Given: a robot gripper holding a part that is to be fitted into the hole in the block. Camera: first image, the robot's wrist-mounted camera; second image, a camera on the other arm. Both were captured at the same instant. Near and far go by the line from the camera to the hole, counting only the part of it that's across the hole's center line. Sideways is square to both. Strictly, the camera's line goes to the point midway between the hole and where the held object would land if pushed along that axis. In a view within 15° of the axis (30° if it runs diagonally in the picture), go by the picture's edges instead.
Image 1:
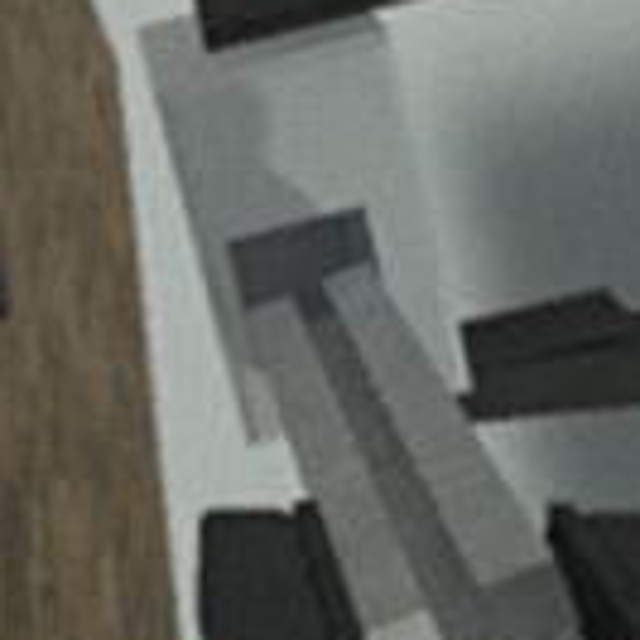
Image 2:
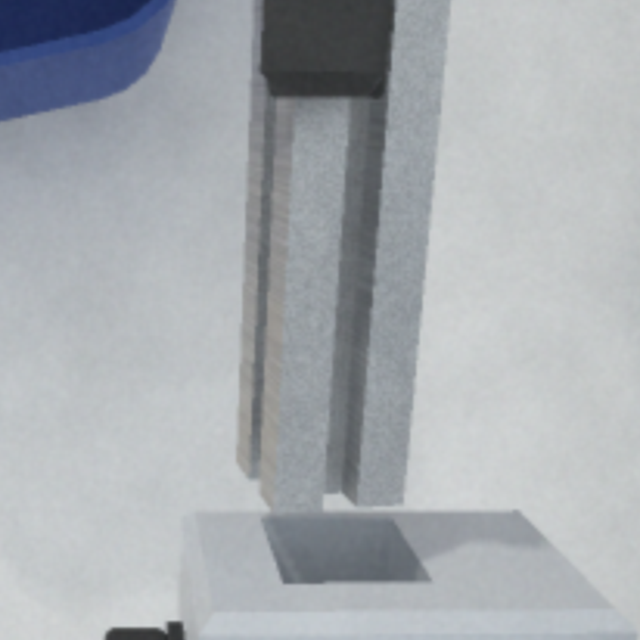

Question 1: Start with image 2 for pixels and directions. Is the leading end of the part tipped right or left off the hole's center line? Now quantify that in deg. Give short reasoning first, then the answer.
Leading end at (315, 482)
30 mm back along its center line: (331, 226)
If it were straight, that would be at (331, 226)
The difference has a component of 0.0 px right
At about 9.42 px/mm, that's 0.0 / 9.42 = 0.0 mm
Its back end leans asin(0.0 / 30) = 0° that way
Answer: 0°
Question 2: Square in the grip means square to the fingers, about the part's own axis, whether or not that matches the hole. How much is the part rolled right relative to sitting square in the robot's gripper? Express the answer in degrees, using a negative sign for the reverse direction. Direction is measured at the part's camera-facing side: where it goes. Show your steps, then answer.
Across its leading end, its midline runs from (253, 486) to (375, 478)
Square in the fingers, that would run from (251, 475) to (381, 489)
So it's rolled about 25° right
Answer: 25
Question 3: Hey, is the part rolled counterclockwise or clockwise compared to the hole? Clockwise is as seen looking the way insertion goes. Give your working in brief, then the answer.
Across its leading end, its midline runs from (253, 486) to (375, 478)
Matched to the hole, that would run from (251, 482) to (378, 482)
So it's rolled about 9° counterclockwise
Answer: Counterclockwise
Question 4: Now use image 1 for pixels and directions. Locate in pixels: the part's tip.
(330, 344)
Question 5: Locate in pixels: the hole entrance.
(311, 289)
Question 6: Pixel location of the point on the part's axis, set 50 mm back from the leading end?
(447, 593)
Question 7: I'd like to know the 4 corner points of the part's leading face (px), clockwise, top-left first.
(244, 313), (368, 260), (416, 376), (294, 426)
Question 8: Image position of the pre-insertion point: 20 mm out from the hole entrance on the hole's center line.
(343, 357)
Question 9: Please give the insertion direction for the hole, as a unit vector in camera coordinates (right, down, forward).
[-0.02, -0.22, 0.98]
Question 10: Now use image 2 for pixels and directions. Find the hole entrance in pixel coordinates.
(340, 547)
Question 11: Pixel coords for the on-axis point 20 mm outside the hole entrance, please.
(352, 388)
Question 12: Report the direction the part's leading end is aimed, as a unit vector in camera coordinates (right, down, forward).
[-0.01, 0.96, 0.28]
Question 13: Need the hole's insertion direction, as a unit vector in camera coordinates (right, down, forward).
[-0.01, 0.96, 0.28]
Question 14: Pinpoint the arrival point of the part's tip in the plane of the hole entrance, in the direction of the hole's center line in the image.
(311, 547)
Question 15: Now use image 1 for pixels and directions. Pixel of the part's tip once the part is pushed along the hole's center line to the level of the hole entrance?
(317, 317)
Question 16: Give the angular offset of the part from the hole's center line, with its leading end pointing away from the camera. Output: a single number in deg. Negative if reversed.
0
